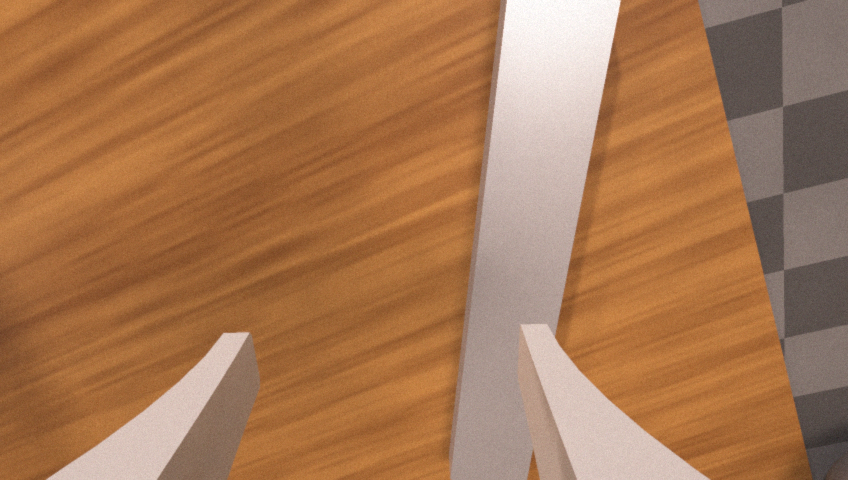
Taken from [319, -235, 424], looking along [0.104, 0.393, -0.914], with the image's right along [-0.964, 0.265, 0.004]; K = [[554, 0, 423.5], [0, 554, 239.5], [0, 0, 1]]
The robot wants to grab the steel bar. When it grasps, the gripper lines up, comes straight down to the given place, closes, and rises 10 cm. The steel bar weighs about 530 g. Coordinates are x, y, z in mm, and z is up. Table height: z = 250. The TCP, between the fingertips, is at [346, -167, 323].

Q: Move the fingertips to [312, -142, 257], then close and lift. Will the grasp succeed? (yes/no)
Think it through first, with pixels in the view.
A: Open fingertips: [431, 279] and [601, 274]
Their height above the table: 7 mm
Way in: clear.
The fingers overlap it by 6 mm from their tips.
Width at the pads: 31 mm
Once gripped, the pads press on it about 5° from head-on.
Weight: about 530 g
Center of mass: [516, 277], 1 mm horizontally from the middle of where it's gripped
The pads can hold that.
Answer: yes

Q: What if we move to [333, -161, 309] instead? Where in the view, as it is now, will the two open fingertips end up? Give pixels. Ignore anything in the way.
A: [330, 332] and [566, 325]

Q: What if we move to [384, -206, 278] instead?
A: [116, 177] and [327, 170]

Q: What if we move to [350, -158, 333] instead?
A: [244, 425] and [518, 418]

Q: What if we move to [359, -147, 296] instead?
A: [265, 370] and [471, 364]

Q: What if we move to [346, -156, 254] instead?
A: [323, 264] and [493, 259]

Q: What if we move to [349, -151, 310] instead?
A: [282, 381] and [511, 375]

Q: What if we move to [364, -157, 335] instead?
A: [181, 449] and [454, 442]

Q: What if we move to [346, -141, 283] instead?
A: [323, 348] and [513, 342]
